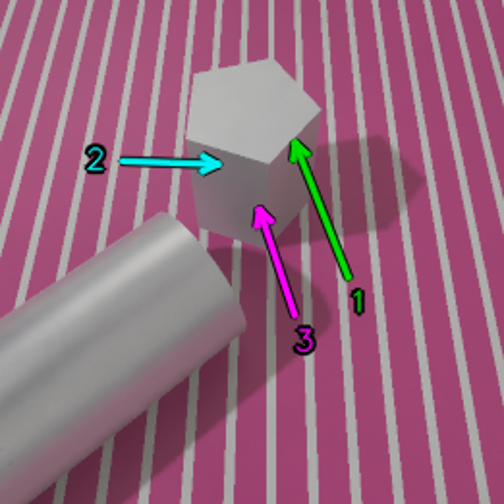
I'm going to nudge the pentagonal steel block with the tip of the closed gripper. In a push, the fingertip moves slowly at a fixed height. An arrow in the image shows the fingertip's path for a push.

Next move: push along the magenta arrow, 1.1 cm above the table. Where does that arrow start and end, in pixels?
From [294, 315] to [259, 209]

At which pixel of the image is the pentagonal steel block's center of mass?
[249, 157]

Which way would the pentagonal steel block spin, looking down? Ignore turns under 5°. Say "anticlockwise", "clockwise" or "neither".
neither
